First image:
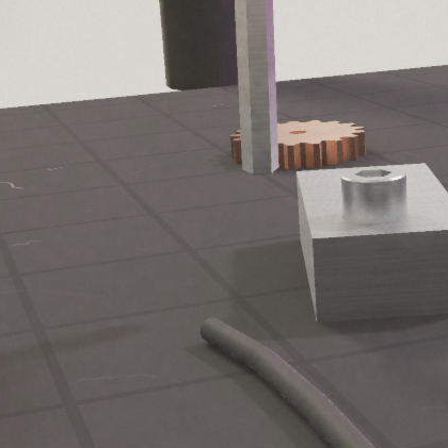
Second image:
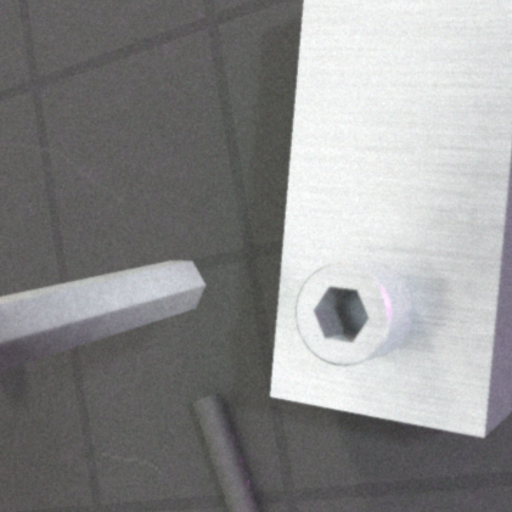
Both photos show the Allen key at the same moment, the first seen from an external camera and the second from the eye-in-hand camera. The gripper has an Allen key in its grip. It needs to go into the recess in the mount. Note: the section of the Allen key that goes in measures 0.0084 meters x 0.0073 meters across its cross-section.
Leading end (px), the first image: [260, 170]
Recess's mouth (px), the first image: [373, 173]
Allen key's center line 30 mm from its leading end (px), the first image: [255, 41]
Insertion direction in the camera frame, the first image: [0.05, 0.96, 0.26]
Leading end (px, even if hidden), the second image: [184, 284]
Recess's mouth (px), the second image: [340, 314]
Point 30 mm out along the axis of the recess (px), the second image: [228, 336]
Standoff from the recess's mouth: 2.0 mm
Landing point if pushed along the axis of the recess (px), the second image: [191, 283]
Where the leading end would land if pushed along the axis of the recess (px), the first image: [261, 178]
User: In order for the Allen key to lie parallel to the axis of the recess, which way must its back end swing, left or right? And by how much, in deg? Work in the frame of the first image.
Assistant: Left, 2°
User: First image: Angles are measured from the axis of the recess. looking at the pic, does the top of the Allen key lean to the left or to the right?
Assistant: right
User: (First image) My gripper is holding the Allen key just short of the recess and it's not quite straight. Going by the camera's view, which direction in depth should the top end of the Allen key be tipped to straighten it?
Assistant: Away from the camera
